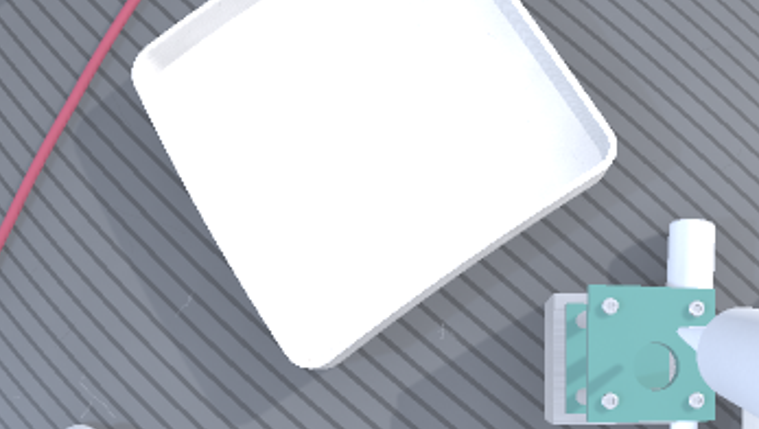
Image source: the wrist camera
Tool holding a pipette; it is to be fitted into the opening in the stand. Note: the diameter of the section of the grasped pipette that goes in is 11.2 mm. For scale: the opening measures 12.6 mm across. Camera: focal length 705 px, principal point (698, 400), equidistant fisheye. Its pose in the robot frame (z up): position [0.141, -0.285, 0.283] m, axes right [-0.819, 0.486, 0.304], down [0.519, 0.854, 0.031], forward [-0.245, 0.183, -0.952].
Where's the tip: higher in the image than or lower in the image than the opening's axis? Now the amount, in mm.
higher, 8.0 mm
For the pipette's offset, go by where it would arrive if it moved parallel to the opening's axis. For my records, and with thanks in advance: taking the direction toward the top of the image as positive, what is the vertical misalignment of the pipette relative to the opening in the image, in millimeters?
+8.0 mm
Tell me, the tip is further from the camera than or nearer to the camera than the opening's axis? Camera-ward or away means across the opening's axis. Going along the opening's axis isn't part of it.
further
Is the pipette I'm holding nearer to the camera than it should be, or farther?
It's farther than it should be.
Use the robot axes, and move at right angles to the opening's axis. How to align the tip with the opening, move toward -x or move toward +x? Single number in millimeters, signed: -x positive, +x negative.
-8.3
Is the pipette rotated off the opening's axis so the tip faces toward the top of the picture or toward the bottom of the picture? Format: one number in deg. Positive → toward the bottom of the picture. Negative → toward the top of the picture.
-8
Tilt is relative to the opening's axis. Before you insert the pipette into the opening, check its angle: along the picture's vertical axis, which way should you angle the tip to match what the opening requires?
Down
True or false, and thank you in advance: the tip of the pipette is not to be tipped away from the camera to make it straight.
True
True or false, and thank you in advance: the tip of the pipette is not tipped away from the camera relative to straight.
False
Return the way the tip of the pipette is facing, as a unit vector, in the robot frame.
[-0.11, -0.11, -0.99]
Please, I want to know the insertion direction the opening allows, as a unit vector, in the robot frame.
[0.00, 0.00, -1.00]
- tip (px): (681, 331)
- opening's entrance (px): (656, 366)
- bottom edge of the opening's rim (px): (659, 390)
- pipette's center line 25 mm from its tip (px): (708, 341)
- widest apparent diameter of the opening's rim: 48 px
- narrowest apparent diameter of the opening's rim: 46 px
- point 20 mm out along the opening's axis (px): (677, 365)
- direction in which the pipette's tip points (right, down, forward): [-0.26, -0.18, 0.95]
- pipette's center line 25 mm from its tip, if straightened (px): (713, 324)
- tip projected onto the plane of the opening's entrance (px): (672, 333)
